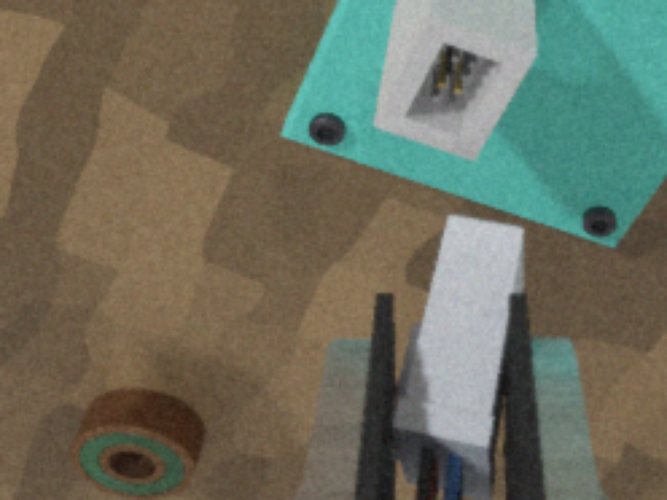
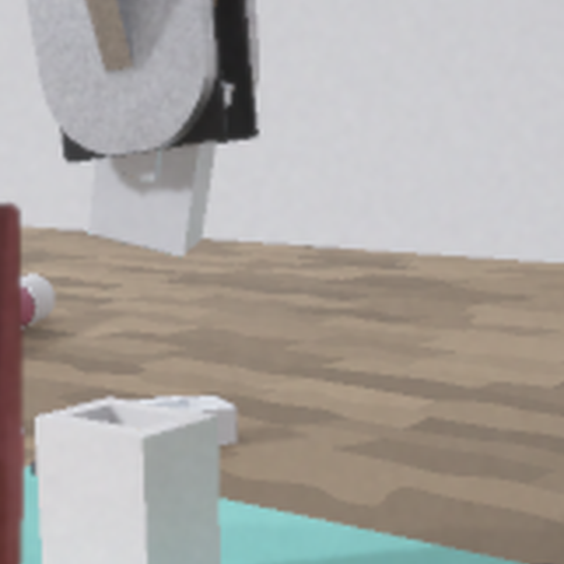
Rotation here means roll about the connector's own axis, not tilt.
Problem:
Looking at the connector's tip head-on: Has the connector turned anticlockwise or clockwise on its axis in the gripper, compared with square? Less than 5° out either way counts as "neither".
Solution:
neither

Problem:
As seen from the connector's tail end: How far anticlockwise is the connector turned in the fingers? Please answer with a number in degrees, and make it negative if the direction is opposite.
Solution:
3
